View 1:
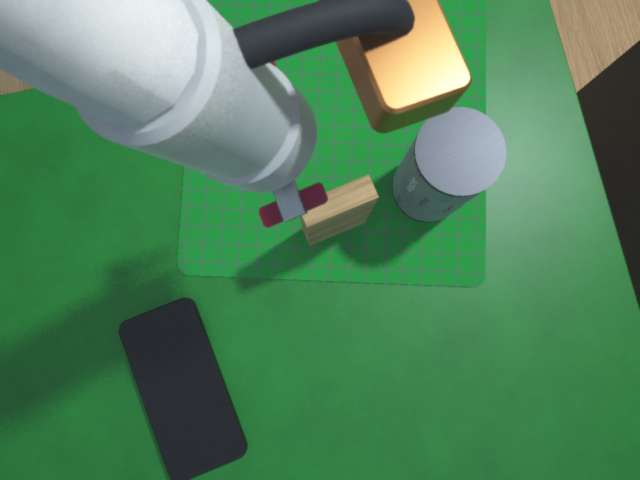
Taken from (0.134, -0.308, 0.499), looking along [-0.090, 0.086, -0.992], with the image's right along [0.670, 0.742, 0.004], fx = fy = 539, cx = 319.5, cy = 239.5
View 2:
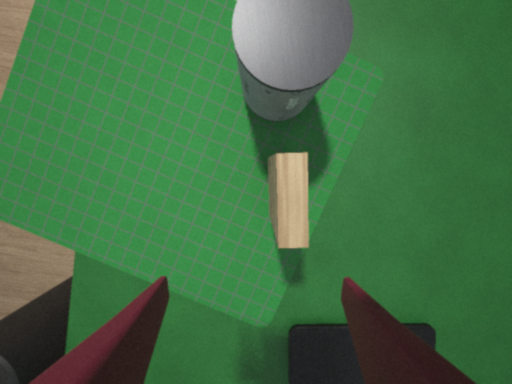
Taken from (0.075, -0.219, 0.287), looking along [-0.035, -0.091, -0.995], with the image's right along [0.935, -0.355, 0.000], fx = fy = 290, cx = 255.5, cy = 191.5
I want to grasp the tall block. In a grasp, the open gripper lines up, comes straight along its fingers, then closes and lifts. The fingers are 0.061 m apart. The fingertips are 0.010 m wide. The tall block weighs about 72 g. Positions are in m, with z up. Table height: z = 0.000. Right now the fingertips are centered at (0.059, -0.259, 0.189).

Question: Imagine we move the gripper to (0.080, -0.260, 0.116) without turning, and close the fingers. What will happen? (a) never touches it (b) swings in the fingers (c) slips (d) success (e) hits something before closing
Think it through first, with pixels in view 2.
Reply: Open fingertips: (239, 224) and (340, 225)
Their height above the table: 0.116 m
Way in: clear.
The fingers overlap it by 0.005 m from their tips.
Width at the pads: 0.017 m
Once gripped, the pads press on it head-on.
Weight: about 72 g
Center of mass: (283, 191)
The pads can hold that.
Answer: d
